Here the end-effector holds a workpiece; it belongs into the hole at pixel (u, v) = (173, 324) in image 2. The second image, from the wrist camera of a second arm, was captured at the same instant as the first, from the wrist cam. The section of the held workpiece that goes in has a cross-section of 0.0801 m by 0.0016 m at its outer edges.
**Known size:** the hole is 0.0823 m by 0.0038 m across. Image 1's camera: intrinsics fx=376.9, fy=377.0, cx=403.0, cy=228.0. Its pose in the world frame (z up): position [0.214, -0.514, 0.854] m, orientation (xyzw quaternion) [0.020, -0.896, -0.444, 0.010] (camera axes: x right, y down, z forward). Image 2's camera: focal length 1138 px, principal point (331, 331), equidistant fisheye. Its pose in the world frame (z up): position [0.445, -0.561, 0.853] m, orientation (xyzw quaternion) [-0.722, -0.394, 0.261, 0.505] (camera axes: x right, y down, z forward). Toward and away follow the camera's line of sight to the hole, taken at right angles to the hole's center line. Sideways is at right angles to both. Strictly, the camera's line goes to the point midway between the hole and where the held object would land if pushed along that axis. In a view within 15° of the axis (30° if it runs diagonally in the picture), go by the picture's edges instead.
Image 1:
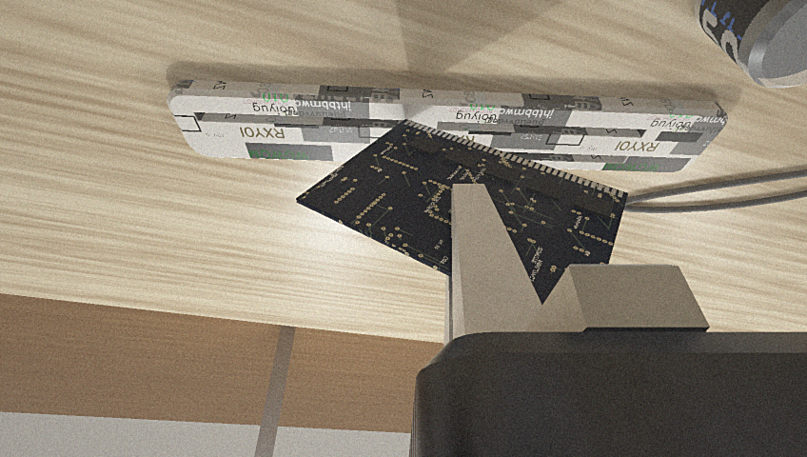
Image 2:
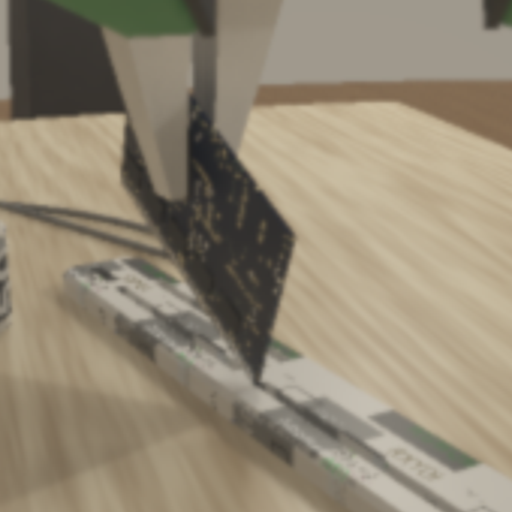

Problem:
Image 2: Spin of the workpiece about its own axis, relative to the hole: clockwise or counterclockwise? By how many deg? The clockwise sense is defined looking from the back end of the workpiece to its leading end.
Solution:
3° counterclockwise
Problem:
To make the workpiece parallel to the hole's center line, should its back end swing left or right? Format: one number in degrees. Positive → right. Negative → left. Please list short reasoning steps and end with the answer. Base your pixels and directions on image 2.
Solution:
Leading end at (184, 277)
50 mm back along its center line: (203, 149)
If it were straight, that would be at (182, 99)
The difference has a component of 19.4 px right
At about 3.9 px/mm, that's 19.4 / 3.9 = 5.0 mm
Its back end leans asin(5.0 / 50) = 6° that way, so its leading end points left
Answer: -6
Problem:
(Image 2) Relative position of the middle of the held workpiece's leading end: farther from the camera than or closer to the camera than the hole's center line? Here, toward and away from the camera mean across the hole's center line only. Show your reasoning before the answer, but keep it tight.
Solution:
Image 2: leading end at (184, 277), hole at (173, 324)
Image 1: leading end at (504, 153), hole at (541, 129)
Let g be the gap along the axis, d the offset away from image 2's camera, and s the offset to the right in image 2
s ≈ 3.7 mm
In image 2 it looks 12.8 mm out along the axis: 0.94 g + 0.35 d = 12.8
In image 1 it looks -13.7 mm across the axis (right is positive): 0.52 d - 0.85 s = -13.7
Solving: g = 21.2 mm, d = -20.3 mm
Answer: Closer
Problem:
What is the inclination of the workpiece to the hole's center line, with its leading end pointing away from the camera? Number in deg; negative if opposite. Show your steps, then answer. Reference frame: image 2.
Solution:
If it were straight, the workpiece would be seen about 72° from end-on
It's seen about 39° from end-on
Its back end leans 72 - 39 = 33° closer to the camera, so its leading end points farther from the camera
Answer: 33
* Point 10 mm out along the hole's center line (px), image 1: (547, 146)
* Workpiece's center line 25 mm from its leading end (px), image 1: (475, 189)
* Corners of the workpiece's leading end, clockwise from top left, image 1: (409, 120), (622, 190), (620, 194), (409, 123)
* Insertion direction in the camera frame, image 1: [0.00, -0.80, 0.60]
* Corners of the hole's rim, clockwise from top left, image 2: (113, 287), (124, 285), (246, 368), (234, 370)
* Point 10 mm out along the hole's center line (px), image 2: (172, 292)
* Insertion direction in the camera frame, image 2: [-0.02, 0.94, 0.35]
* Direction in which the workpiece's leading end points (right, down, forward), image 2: [-0.19, 0.59, 0.78]
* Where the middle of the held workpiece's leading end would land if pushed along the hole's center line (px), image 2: (186, 348)
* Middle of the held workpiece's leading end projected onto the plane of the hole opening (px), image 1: (495, 116)
